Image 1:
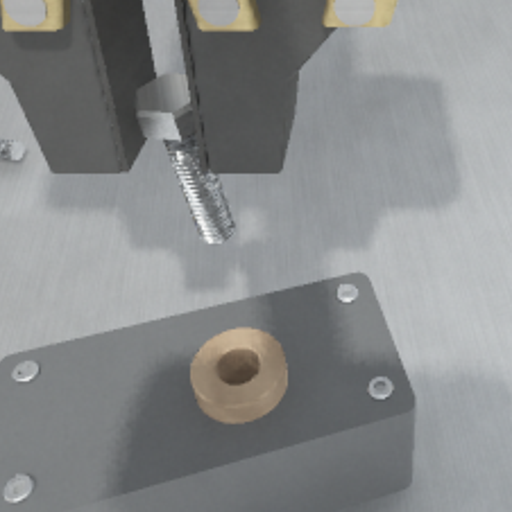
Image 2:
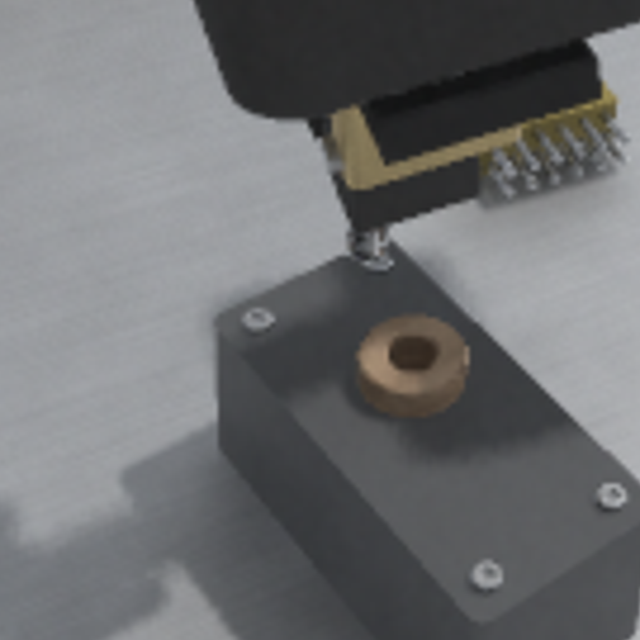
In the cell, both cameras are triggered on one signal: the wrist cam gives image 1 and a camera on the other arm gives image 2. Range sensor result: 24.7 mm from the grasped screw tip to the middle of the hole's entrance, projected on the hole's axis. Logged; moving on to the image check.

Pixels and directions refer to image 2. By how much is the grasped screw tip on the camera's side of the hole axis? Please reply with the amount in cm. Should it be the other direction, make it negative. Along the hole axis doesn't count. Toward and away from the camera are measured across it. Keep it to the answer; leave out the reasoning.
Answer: +0.38
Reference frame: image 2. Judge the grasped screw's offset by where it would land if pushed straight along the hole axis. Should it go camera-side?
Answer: No.
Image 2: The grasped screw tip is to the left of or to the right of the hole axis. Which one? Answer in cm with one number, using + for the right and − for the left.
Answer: -0.75
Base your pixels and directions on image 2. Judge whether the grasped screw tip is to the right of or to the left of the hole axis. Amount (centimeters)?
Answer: left, 0.75 cm
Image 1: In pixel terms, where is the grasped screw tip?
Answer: (218, 231)
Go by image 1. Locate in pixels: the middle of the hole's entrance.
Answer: (237, 364)
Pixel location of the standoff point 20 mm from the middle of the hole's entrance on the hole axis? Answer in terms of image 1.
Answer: (220, 290)
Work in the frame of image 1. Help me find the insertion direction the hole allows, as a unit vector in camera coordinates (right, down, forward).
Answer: [0.00, 0.76, 0.65]
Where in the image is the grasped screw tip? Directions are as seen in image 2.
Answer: (365, 248)
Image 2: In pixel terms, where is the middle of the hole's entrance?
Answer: (413, 352)
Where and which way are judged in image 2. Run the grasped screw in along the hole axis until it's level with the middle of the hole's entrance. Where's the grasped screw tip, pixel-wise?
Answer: (362, 370)
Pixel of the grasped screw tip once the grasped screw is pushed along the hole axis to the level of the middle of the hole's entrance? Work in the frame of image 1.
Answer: (238, 325)
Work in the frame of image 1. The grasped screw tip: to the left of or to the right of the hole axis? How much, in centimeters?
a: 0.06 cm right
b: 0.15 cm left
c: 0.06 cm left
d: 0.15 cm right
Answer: d
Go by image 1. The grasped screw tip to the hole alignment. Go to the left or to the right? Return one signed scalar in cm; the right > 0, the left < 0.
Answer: -0.15
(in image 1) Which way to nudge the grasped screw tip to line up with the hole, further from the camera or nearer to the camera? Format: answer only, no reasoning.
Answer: nearer
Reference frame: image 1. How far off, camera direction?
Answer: 8.2 mm too far from the camera.
